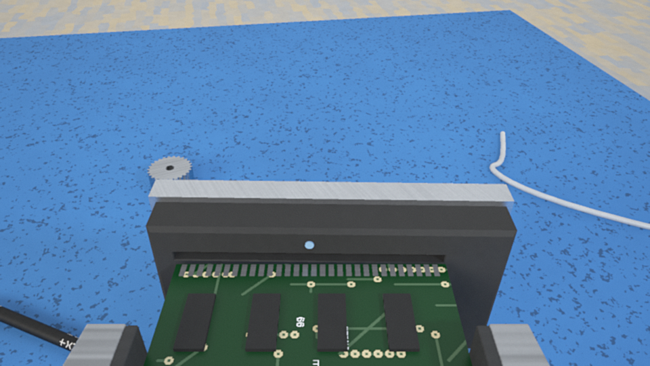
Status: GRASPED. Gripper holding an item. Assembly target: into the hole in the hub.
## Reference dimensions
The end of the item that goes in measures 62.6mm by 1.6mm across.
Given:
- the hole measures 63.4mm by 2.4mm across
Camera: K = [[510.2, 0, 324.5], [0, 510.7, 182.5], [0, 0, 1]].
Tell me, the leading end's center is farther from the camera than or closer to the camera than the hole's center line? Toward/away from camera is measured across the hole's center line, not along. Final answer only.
Farther
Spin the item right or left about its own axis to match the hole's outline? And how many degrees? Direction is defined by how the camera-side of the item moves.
Right, 1°
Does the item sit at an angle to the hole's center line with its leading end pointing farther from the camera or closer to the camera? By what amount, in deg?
0°
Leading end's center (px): [311, 265]
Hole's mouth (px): [309, 257]
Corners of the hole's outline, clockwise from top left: [174, 252], [443, 255], [442, 262], [175, 259]
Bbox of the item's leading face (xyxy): [181, 263, 440, 268]
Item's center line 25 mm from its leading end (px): [308, 359]
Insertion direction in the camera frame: [0.00, -0.60, 0.80]
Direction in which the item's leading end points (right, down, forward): [0.00, -0.60, 0.80]
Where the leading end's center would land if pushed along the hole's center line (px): [311, 261]
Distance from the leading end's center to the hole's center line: 1.3 mm
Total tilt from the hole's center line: 0°
